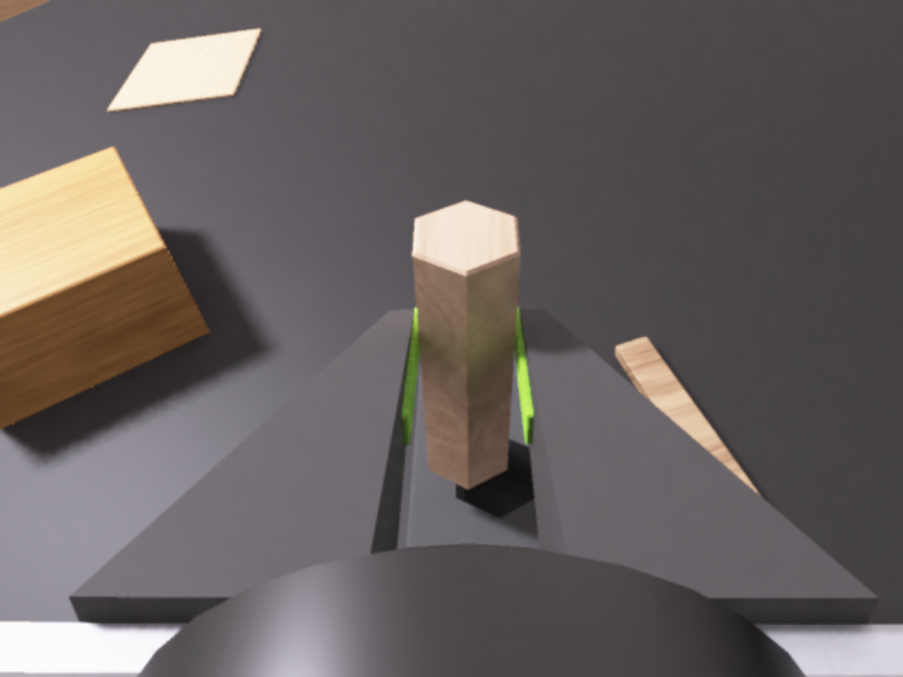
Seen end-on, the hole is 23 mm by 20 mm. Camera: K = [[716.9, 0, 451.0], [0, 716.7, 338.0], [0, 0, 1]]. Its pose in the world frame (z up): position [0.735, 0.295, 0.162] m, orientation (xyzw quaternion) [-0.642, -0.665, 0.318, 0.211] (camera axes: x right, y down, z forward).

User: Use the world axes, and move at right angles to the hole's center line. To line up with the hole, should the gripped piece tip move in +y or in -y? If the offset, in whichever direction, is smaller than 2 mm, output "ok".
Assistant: +y
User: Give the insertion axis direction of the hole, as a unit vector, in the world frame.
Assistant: [0.00, 0.00, -1.00]
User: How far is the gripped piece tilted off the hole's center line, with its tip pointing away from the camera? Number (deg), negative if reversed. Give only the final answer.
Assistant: 1
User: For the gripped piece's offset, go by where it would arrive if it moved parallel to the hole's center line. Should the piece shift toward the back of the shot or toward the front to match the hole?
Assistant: Toward the front
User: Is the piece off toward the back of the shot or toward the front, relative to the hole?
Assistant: Toward the back
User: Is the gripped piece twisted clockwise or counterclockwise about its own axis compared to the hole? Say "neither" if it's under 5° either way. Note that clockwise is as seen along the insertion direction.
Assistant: neither
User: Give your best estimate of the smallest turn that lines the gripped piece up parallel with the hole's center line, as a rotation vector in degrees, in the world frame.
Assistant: [6, 0, 0]
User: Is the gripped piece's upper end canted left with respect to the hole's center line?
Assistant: no
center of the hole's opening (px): (498, 474)
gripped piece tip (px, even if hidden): (467, 452)
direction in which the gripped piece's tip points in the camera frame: [0.02, 0.70, 0.72]
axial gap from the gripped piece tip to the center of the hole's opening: 8.9 mm
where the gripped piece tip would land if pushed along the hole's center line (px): (472, 474)
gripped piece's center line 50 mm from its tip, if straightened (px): (435, 286)
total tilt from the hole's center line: 6°
